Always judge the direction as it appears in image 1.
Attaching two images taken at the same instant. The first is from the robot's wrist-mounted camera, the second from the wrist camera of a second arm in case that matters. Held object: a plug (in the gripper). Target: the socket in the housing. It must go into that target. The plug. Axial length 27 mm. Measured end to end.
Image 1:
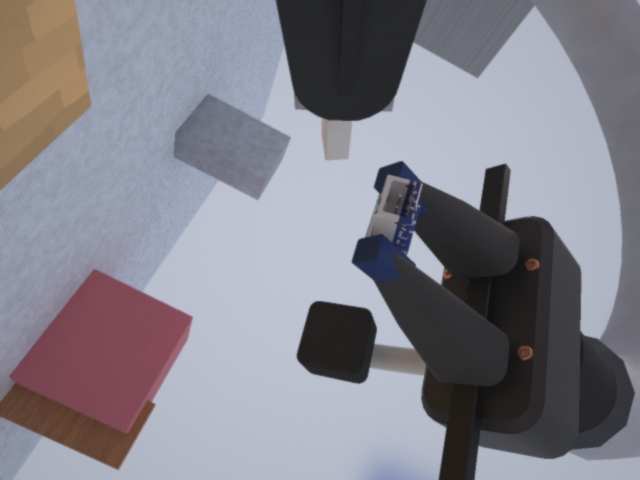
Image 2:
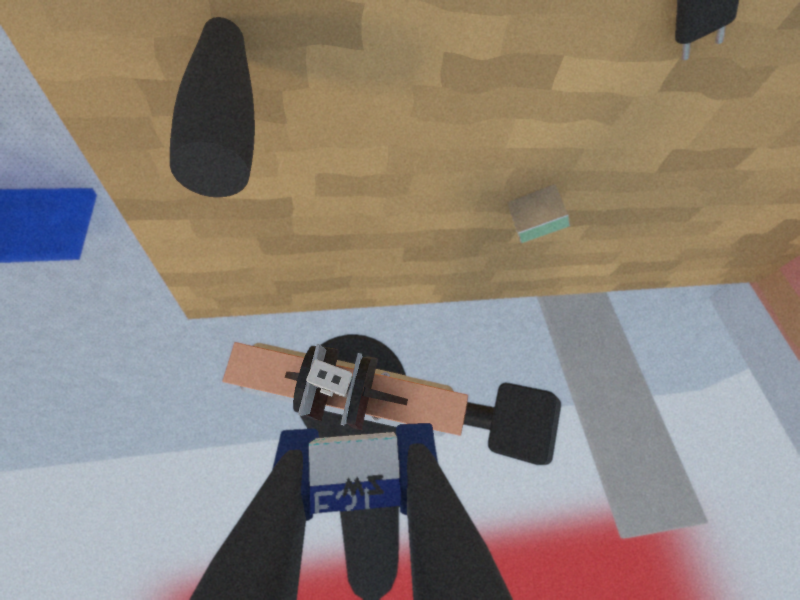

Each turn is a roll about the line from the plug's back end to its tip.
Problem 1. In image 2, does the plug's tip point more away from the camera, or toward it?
toward
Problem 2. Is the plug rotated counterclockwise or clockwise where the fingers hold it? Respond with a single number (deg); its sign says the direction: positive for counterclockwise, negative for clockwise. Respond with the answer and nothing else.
+7
